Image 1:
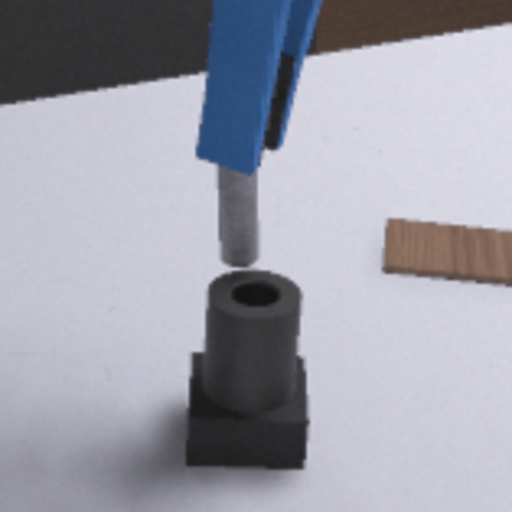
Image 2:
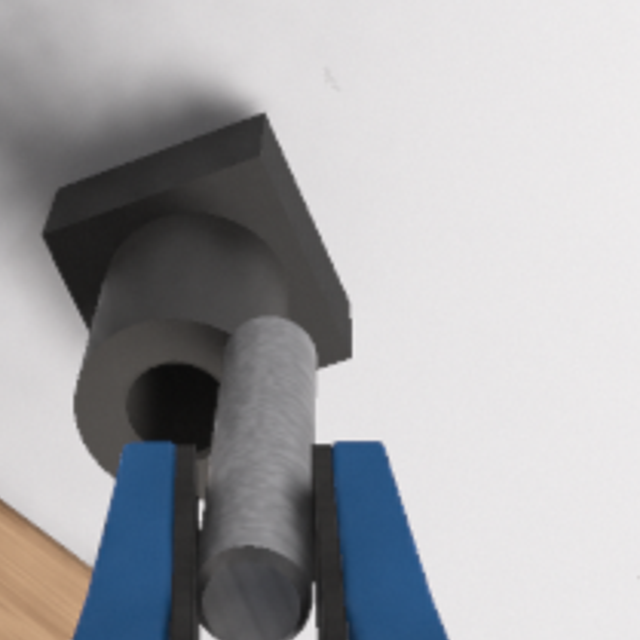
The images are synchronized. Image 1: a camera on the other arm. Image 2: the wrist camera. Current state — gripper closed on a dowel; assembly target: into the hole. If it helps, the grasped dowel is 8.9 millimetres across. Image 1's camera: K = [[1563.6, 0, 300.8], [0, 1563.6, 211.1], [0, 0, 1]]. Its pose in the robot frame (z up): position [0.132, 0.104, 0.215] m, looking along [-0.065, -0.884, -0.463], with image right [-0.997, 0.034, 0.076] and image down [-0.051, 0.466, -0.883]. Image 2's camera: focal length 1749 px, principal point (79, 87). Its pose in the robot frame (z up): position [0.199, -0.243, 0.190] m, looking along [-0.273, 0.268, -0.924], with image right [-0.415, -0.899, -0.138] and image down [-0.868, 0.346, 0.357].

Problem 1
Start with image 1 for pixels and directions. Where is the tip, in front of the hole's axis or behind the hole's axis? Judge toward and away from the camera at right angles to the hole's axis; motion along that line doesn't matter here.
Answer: behind
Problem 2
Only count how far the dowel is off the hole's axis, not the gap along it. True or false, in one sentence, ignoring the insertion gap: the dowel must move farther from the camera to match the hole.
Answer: False, it must not move farther from the camera.
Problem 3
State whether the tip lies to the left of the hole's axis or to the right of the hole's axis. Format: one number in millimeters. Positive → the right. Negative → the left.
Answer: -4.0
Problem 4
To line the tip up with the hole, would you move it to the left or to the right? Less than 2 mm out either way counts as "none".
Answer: right
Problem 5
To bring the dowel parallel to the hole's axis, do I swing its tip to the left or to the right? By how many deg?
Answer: 5° left
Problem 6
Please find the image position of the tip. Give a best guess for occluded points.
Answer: (239, 260)
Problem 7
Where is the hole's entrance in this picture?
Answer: (255, 293)
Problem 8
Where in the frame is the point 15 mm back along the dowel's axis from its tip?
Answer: (238, 201)
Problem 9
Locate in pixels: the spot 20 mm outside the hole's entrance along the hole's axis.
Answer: (260, 213)
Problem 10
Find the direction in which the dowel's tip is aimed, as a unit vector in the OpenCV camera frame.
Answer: [0.01, 0.90, 0.43]
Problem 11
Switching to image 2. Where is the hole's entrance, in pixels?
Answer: (177, 412)
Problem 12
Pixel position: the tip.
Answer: (270, 355)
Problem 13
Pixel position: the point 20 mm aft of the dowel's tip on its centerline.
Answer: (263, 452)
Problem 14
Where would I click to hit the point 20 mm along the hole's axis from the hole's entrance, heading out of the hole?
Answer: (158, 529)
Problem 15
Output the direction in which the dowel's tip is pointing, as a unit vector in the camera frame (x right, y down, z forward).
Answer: [0.14, -0.27, 0.95]
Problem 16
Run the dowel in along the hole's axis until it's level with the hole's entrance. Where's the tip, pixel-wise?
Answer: (271, 347)
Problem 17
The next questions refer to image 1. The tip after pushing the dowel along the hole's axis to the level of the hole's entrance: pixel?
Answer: (239, 266)
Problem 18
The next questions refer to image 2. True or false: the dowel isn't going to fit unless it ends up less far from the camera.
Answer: False
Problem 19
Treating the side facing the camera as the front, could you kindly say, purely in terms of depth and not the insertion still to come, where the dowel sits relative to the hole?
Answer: In front of it
